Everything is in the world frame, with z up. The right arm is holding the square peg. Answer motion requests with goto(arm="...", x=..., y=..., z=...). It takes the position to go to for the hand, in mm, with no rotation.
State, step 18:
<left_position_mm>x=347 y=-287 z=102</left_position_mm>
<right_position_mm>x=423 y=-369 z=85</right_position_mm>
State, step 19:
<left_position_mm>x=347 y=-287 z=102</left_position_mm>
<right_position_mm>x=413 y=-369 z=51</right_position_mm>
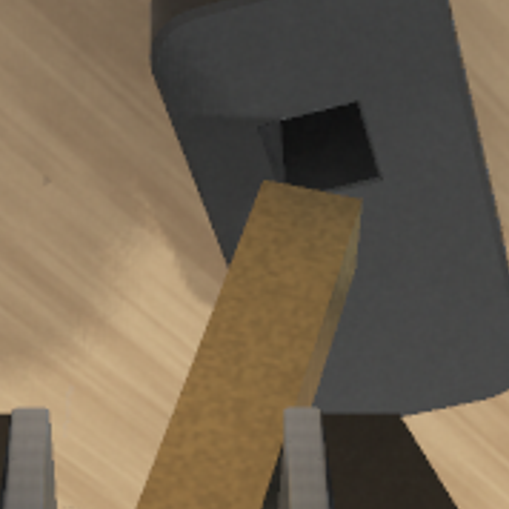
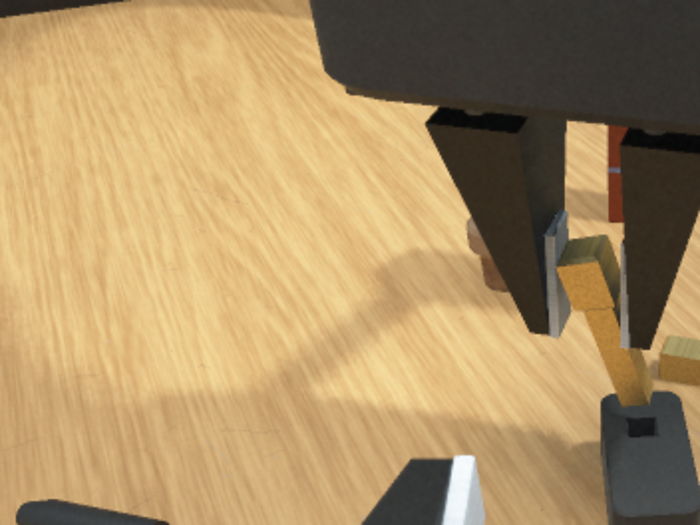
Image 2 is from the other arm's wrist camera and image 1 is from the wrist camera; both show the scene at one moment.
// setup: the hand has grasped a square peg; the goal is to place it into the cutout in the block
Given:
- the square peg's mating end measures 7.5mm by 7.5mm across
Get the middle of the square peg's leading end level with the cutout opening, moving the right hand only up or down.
goto(arm="right", x=413, y=-369, z=41)
